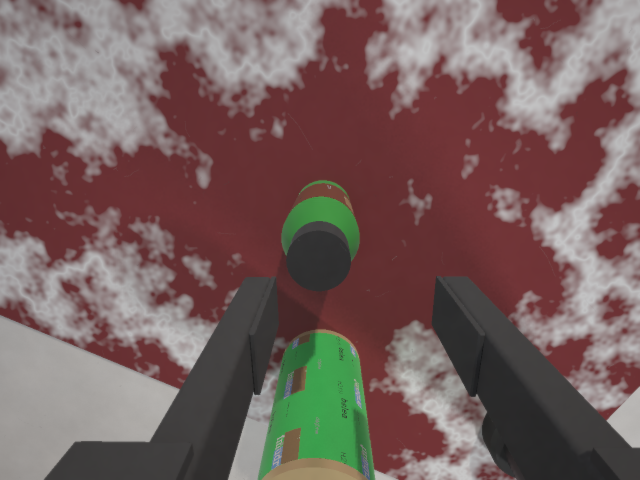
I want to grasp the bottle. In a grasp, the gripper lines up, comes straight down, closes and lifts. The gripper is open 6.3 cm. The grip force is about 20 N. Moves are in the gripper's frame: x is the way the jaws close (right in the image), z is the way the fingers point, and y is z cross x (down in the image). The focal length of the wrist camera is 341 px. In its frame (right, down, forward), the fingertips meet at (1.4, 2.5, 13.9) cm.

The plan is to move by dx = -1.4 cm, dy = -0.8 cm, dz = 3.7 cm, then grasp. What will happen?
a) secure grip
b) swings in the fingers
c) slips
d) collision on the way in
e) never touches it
a

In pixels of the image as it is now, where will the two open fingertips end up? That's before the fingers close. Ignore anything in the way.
(260, 251) and (385, 251)

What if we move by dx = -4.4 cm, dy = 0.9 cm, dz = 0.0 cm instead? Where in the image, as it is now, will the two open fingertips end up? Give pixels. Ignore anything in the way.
(175, 320) and (325, 320)

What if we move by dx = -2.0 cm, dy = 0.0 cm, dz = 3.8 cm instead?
(249, 266) and (372, 265)

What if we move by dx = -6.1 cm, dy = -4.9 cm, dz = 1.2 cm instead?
(124, 178) and (279, 176)

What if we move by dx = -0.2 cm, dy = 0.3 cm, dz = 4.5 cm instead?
(287, 267) and (405, 266)

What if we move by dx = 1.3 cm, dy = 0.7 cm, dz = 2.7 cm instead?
(312, 288) and (442, 287)

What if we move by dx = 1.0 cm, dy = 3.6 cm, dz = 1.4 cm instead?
(305, 354) and (438, 354)

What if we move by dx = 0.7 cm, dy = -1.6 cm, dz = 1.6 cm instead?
(296, 251) and (441, 250)

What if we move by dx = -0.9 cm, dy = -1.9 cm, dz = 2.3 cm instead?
(262, 239) and (401, 238)
